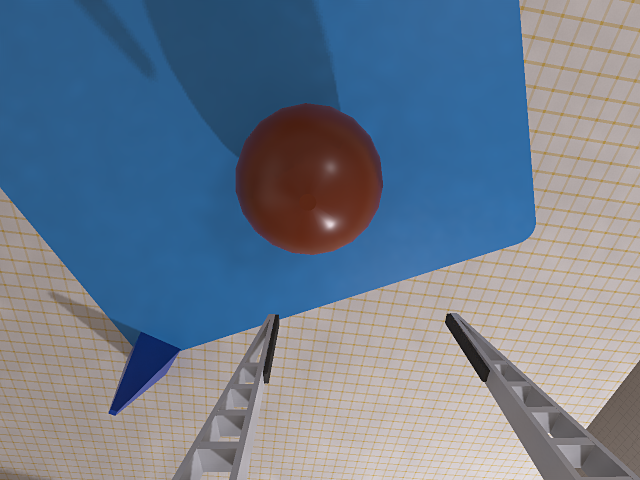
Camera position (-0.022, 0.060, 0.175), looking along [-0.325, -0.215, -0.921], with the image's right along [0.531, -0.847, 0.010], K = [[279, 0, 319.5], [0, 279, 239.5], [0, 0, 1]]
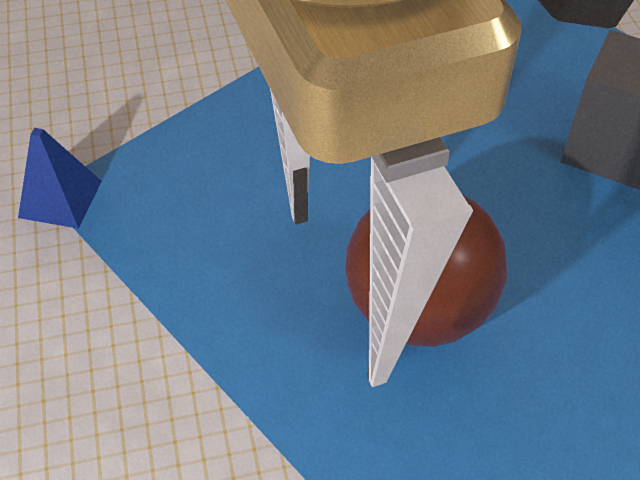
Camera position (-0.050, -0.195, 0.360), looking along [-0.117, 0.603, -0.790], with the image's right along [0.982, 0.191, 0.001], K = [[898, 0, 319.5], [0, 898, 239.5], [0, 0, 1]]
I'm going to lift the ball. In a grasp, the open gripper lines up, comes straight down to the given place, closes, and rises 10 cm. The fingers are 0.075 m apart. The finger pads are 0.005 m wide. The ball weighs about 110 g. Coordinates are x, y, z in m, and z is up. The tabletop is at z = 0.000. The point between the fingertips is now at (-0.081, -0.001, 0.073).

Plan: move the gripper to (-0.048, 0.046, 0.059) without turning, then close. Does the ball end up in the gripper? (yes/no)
no
